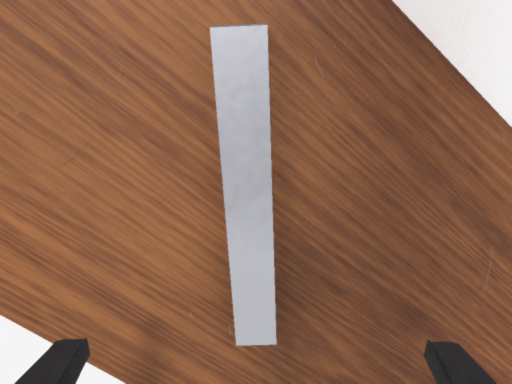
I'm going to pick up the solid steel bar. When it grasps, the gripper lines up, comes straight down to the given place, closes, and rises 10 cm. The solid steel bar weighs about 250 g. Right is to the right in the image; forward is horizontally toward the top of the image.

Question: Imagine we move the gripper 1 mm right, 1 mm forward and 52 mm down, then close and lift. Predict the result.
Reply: It's held firmly, and lifts cleanly.

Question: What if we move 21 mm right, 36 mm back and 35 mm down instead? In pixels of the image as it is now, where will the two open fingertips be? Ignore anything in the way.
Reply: [194, 347] and [429, 348]
